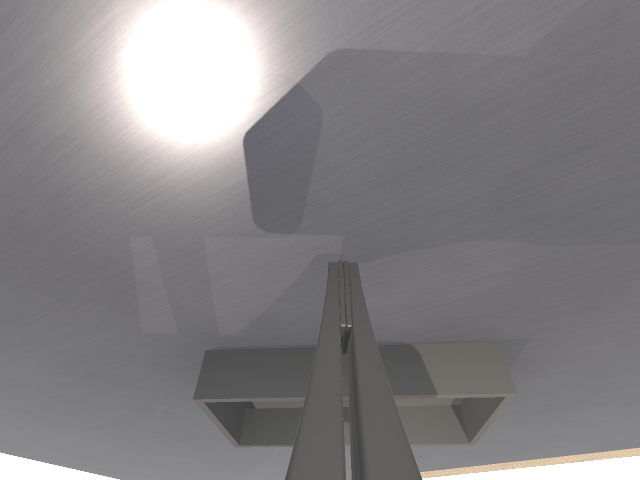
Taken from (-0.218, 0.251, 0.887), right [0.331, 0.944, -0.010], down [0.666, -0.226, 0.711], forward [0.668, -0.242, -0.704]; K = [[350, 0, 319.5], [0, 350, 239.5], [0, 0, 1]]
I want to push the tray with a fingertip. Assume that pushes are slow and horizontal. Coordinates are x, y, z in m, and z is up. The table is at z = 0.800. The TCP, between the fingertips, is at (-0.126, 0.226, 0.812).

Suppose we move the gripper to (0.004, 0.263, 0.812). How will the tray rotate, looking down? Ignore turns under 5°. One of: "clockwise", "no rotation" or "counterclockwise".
clockwise

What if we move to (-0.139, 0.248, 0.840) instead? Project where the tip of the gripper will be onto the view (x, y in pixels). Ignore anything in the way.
(417, 317)
